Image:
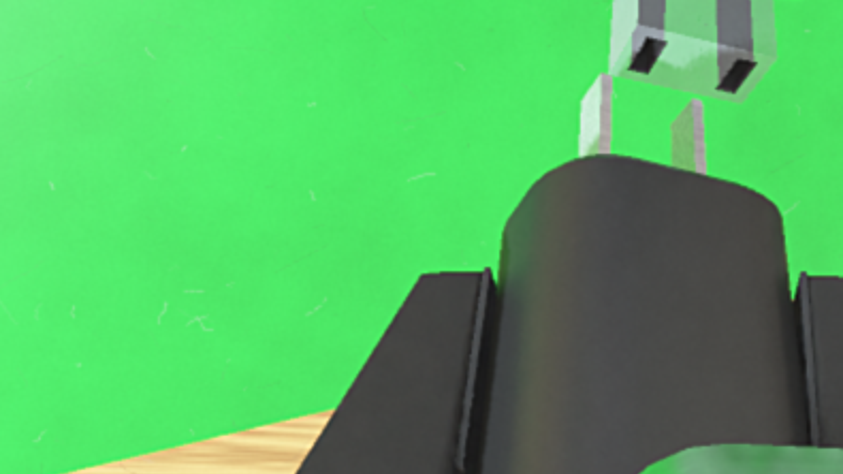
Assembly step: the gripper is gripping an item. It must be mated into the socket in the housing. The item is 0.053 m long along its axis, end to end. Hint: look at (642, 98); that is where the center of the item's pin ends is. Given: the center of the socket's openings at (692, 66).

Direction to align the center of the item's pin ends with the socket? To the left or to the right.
right
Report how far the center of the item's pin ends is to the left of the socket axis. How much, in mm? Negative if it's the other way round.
+6
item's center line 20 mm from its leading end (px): (642, 238)
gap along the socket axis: 6 mm
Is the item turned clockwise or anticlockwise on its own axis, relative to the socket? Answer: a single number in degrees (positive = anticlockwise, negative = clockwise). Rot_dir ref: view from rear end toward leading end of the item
-6
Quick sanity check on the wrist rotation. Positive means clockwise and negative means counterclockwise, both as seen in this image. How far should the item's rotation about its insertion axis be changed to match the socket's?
-6°
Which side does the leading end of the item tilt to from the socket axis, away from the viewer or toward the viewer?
away
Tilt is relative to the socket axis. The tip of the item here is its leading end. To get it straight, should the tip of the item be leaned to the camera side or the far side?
Lean it 3° to the camera side.
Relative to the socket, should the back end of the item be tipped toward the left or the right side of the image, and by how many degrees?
Toward the left side, 2 degrees
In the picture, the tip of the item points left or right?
left
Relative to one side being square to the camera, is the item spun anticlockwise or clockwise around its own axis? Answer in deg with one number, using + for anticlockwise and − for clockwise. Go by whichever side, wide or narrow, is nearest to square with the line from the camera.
-25
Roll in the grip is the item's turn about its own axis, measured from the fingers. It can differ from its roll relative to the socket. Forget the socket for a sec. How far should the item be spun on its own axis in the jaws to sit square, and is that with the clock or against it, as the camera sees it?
26 degrees against the clock
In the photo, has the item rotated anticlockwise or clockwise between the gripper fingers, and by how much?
It has rotated 26° clockwise between the fingers.
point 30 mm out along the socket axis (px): (693, 281)
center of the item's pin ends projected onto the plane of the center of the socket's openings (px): (643, 63)
